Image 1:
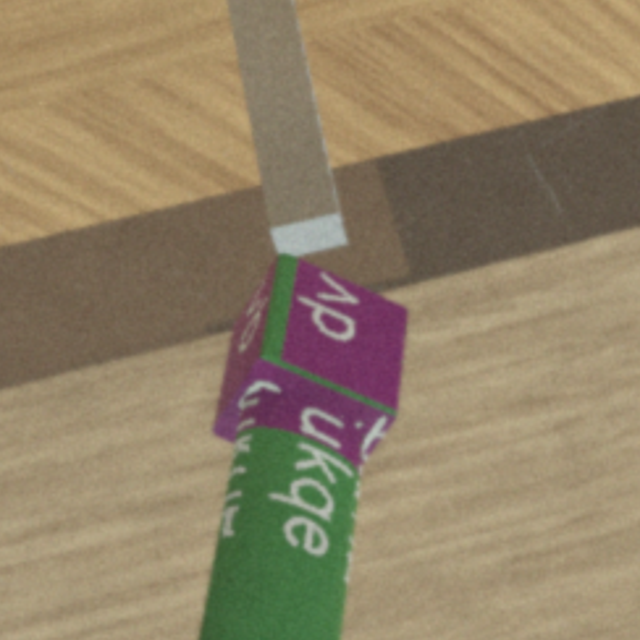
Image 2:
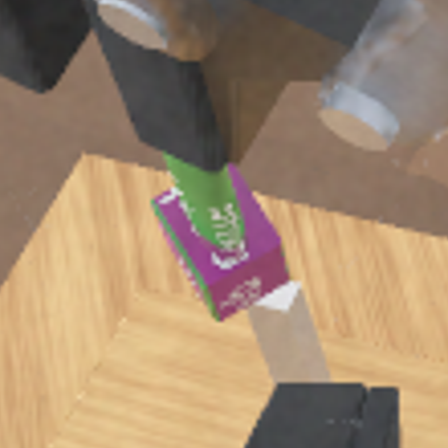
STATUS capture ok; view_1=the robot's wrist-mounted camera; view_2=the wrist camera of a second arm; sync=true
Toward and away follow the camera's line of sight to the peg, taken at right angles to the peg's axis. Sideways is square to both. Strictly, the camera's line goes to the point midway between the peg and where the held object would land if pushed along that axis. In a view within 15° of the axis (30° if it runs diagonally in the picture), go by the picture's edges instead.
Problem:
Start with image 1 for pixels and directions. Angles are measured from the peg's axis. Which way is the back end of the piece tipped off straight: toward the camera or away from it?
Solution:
The back end is tipped toward the camera.

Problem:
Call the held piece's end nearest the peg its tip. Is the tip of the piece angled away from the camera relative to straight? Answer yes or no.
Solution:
yes

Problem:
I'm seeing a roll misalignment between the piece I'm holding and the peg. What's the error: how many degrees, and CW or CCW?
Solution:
38° CW

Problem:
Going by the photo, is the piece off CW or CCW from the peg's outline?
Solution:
It's off 38° CW.

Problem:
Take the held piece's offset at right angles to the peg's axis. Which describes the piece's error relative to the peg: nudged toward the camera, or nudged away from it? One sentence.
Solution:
It's nudged toward the camera.

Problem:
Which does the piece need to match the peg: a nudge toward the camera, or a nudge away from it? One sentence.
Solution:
It needs a nudge away from the camera.

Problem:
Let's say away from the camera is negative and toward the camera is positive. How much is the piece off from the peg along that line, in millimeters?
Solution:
+4.8 mm

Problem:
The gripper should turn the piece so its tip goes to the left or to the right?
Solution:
So the tip goes to the left.

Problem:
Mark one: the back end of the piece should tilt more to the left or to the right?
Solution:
right
